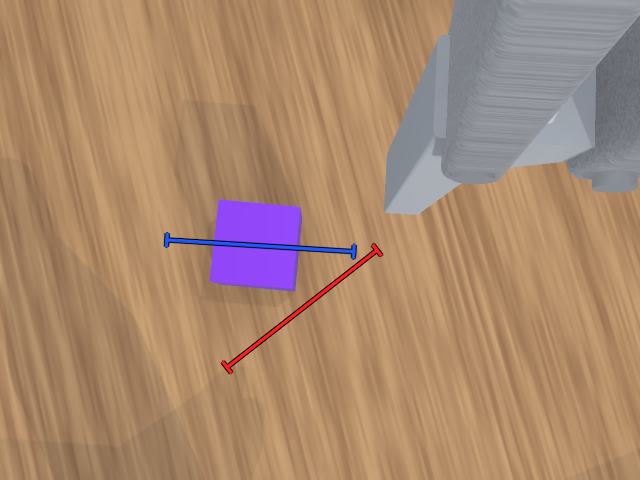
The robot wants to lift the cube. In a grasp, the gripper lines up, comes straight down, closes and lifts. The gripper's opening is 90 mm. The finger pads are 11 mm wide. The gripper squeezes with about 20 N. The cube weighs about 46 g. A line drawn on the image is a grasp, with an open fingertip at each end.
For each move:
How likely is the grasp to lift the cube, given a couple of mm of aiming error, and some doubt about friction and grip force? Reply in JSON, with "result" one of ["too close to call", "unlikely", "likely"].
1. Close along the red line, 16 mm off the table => {"result": "unlikely"}
